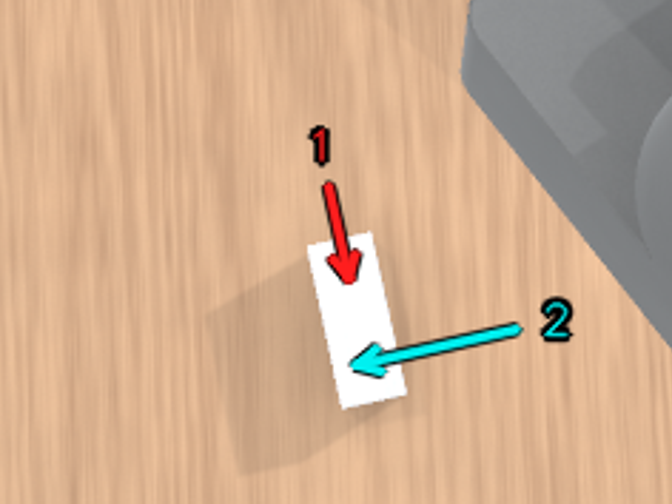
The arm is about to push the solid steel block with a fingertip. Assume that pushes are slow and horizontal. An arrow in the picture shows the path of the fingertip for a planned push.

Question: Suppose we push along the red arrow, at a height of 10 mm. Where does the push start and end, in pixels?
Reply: From (328, 186) to (348, 278)

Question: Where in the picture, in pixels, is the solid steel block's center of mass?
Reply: (357, 321)

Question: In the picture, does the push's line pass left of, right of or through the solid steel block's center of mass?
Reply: Through it

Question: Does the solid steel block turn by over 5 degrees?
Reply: No
